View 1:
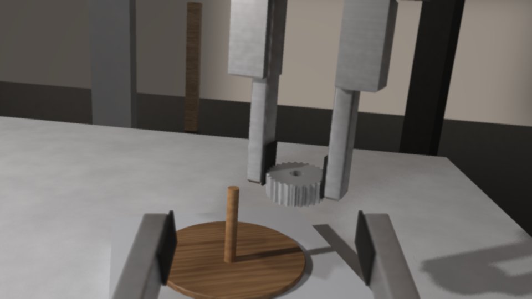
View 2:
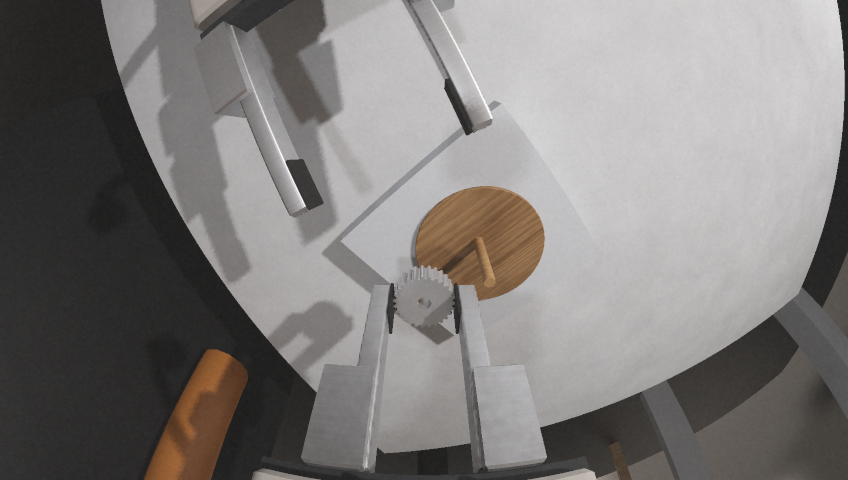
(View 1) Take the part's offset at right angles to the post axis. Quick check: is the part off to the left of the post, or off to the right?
It's off to the right.
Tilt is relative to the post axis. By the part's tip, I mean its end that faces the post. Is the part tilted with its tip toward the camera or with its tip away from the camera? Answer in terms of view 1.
It's tilted 6° with its tip away from the camera.
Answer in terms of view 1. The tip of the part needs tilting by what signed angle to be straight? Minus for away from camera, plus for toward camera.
+6°
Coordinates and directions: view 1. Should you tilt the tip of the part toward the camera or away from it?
toward
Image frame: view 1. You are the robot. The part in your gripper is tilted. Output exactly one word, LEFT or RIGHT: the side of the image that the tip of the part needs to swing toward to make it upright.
LEFT
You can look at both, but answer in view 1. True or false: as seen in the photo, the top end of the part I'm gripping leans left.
True
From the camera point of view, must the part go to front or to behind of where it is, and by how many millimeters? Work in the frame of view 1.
To behind, 12.4 mm
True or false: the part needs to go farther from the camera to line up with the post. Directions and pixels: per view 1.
True
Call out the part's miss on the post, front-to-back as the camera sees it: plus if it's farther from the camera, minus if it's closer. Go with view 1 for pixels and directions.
-12.4 mm
